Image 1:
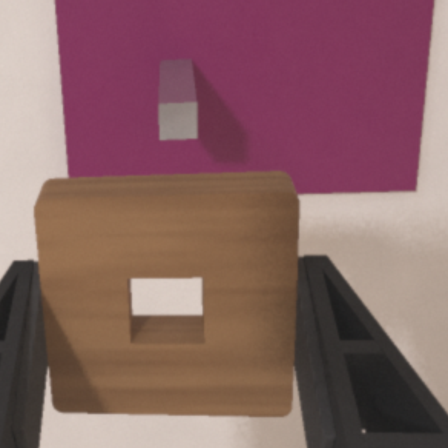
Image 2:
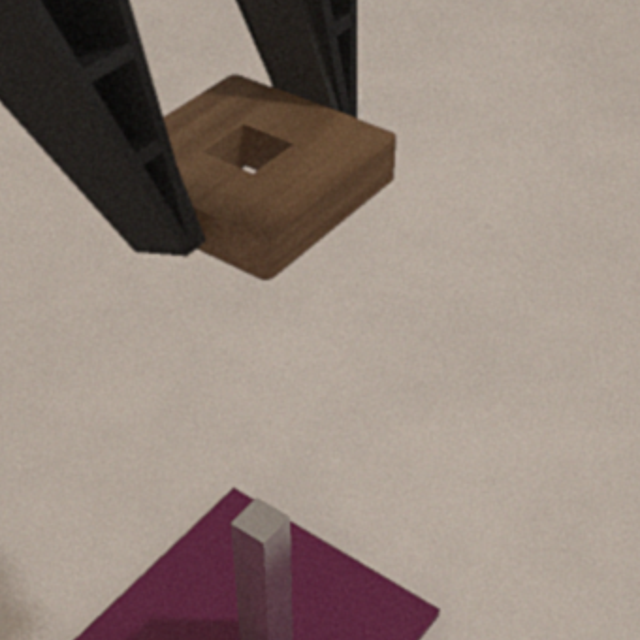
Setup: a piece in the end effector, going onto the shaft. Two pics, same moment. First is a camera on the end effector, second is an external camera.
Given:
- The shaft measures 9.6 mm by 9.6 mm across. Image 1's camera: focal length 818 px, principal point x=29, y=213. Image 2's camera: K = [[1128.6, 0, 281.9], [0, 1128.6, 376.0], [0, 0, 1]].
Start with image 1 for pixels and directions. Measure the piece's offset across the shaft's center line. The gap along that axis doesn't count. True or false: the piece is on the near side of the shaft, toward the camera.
False
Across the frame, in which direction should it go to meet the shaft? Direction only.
right
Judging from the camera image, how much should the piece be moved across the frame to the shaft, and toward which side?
3 mm toward the right
